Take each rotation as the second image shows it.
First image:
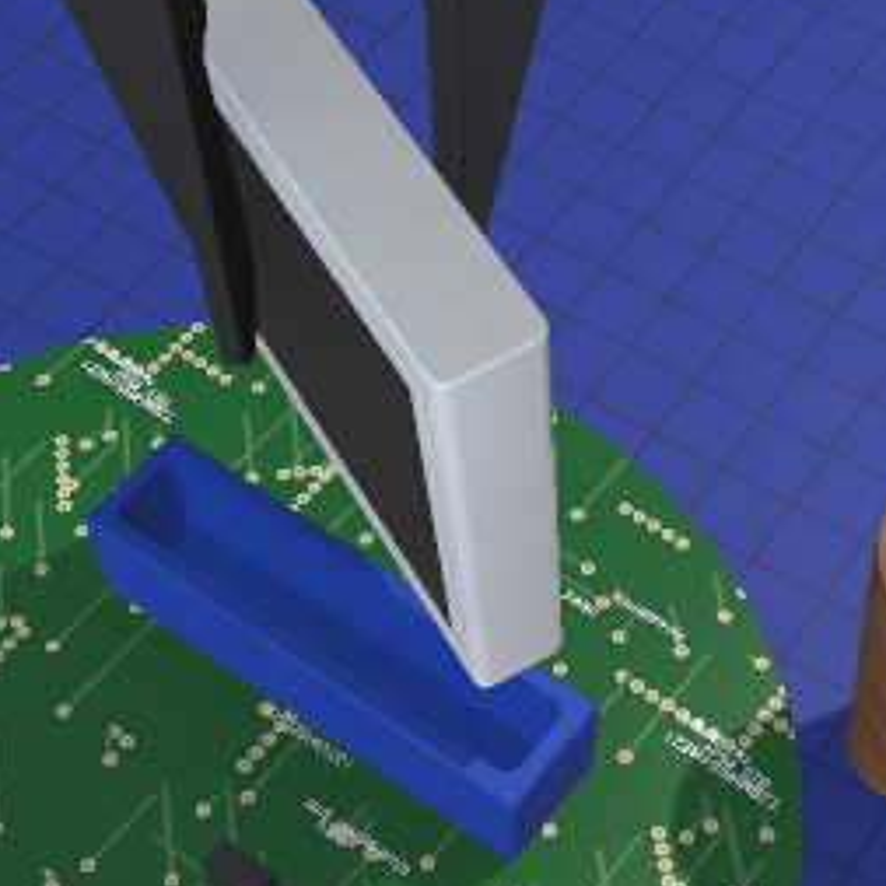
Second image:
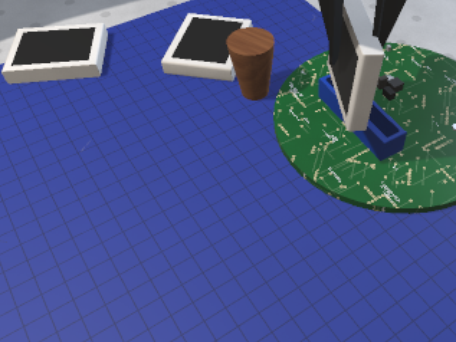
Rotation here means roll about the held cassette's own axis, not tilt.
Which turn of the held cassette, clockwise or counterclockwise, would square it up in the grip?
clockwise
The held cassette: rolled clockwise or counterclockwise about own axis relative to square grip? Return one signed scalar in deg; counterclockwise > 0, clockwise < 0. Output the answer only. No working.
30
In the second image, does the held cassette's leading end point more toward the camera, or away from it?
away
